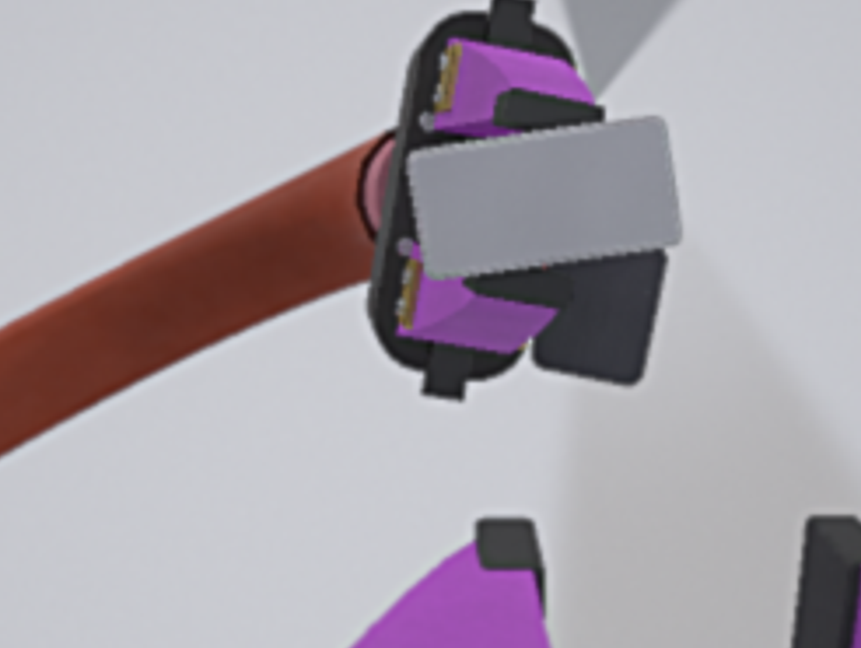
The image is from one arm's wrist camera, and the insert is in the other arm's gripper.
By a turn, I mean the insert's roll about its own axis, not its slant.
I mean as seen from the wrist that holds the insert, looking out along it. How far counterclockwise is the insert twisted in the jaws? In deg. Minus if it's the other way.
-19
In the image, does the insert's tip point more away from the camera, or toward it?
Toward
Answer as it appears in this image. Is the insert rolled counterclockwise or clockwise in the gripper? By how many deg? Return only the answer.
19° counterclockwise
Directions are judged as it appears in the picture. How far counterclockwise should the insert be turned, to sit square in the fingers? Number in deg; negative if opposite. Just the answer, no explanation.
-19
